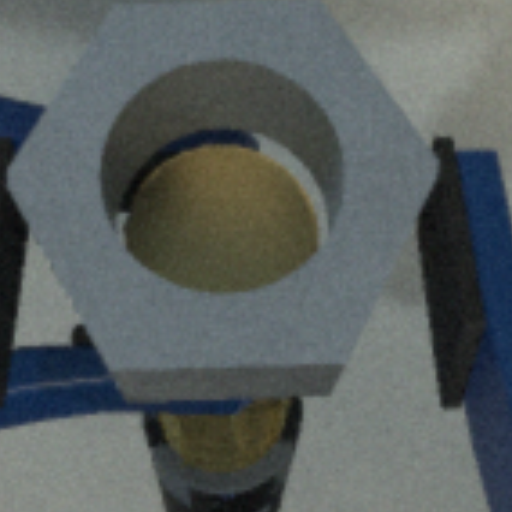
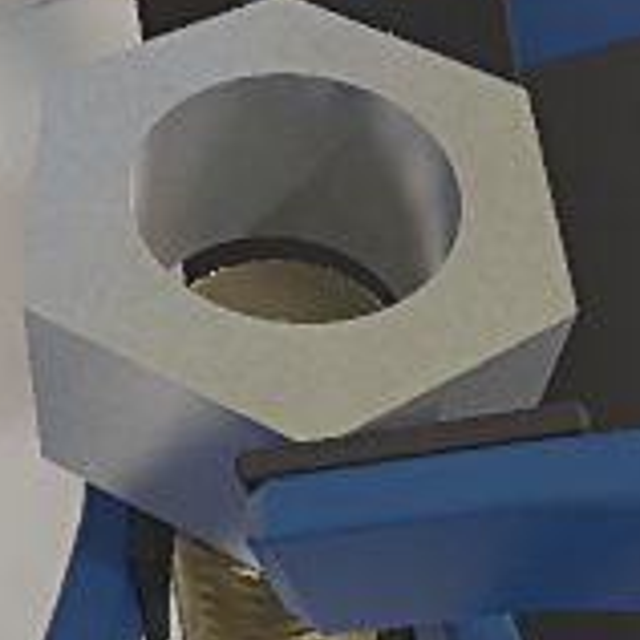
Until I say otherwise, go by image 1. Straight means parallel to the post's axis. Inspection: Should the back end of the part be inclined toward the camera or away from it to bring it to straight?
The back end should be inclined 4° away from the camera.
